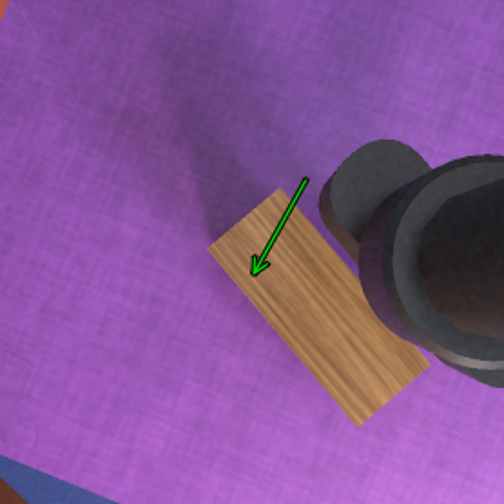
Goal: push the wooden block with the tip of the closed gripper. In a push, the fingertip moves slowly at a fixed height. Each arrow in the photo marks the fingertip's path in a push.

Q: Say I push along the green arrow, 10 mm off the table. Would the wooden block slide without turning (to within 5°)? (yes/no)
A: no
